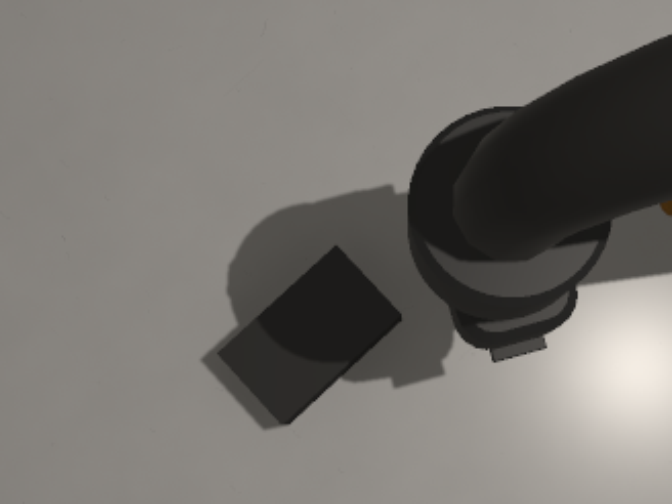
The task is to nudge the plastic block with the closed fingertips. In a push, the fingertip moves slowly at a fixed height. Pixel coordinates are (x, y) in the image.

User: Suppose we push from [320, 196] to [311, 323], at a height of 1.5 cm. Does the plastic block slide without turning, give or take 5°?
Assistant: No.
